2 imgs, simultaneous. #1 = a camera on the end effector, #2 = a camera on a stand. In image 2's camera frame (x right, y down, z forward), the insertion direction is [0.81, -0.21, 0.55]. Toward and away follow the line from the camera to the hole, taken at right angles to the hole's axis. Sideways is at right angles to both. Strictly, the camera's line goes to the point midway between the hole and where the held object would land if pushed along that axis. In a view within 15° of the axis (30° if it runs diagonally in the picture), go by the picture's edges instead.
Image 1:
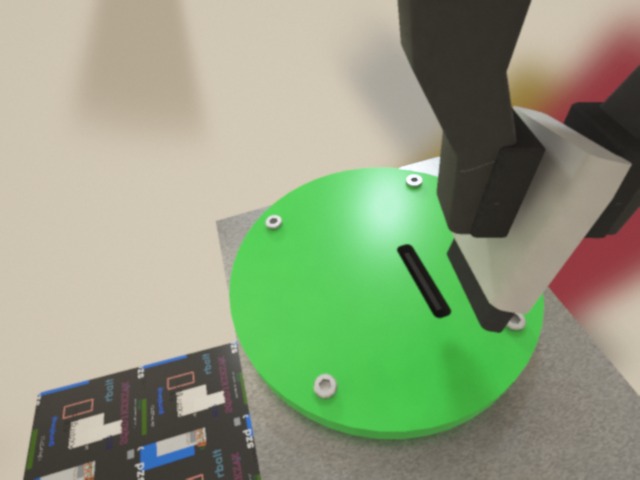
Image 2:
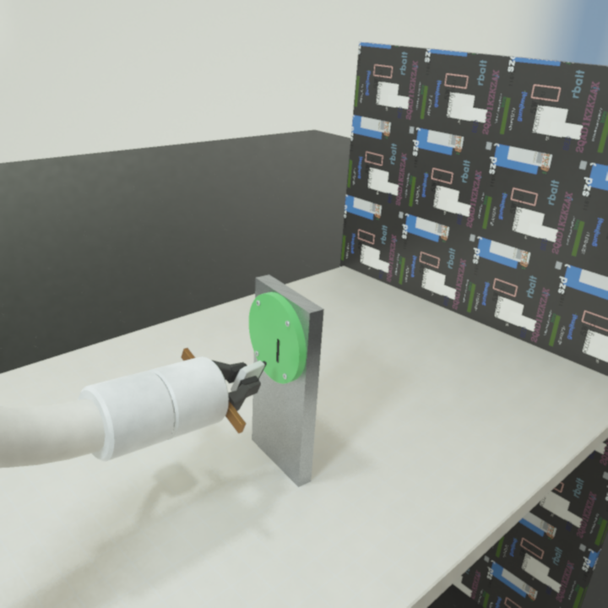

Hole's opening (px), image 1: (422, 278)
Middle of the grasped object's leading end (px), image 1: (470, 288)
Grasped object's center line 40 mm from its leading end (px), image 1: (559, 137)
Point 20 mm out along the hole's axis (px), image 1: (429, 240)
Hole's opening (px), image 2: (277, 350)
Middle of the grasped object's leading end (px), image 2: (260, 371)
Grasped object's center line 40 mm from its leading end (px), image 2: (238, 381)
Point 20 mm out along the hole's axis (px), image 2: (262, 355)
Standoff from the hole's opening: 23 mm
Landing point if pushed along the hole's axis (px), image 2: (277, 366)
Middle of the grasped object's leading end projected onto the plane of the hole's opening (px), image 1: (454, 328)
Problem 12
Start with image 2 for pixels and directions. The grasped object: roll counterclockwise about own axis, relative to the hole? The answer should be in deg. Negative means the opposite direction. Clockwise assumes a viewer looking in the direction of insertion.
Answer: -17.9
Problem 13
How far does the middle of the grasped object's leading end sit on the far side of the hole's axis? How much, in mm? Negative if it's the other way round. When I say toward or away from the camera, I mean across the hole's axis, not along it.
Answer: 11
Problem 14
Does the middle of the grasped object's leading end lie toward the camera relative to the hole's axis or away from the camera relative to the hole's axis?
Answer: Away
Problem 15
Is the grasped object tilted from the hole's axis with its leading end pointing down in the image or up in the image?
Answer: Up
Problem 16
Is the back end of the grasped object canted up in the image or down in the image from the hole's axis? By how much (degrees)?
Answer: Down, 4.0°
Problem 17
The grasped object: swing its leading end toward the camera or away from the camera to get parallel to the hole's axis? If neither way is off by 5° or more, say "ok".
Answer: Toward
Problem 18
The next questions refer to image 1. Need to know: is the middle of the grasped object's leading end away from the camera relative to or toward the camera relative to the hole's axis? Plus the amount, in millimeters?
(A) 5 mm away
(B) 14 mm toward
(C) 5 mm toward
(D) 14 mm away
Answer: B
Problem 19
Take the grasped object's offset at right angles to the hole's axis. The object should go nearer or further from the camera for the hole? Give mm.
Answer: Further, 14 mm.
